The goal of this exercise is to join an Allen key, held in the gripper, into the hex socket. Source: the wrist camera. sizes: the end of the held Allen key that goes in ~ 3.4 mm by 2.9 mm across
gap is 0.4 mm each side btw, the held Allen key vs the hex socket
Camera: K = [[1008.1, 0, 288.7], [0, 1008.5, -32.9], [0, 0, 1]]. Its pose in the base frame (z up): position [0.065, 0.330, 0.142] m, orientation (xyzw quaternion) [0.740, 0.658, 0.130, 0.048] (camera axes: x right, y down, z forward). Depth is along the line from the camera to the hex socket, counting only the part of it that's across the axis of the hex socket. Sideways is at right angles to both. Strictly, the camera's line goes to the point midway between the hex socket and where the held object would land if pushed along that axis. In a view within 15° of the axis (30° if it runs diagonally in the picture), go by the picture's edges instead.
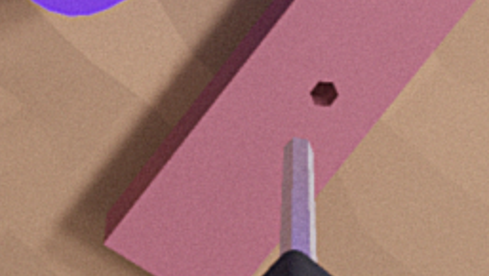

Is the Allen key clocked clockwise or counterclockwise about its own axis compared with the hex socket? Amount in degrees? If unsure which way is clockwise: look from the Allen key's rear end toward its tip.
Clockwise, 3°
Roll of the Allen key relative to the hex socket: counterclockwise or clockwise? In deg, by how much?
Clockwise, 3°
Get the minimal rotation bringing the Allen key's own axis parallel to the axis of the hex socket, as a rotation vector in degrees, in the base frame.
[-8, 3, 0]
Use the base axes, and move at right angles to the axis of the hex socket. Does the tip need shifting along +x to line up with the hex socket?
Yes
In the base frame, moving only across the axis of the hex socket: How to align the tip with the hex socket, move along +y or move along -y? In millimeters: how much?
+y, 7.1 mm
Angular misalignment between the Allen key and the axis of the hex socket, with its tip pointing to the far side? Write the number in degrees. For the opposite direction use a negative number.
5
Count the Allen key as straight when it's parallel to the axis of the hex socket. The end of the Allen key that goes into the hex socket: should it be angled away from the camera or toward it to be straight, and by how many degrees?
Toward the camera, 5°
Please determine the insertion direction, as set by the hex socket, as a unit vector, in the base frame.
[0.00, 0.00, -1.00]
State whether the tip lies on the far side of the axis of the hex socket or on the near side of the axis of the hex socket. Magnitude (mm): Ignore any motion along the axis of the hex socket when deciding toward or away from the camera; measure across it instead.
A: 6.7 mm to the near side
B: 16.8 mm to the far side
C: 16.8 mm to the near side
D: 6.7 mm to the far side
A
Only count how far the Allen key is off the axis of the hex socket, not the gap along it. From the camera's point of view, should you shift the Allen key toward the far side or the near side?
The far side
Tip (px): (298, 149)
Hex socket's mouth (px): (324, 94)
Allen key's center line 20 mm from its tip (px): (297, 231)
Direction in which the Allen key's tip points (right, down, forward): [0.01, -0.21, 0.98]
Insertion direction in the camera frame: [-0.13, -0.24, 0.96]
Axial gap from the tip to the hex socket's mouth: 27.6 mm
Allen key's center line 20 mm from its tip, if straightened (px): (327, 237)
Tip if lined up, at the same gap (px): (363, 180)
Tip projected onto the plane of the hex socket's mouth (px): (270, 67)
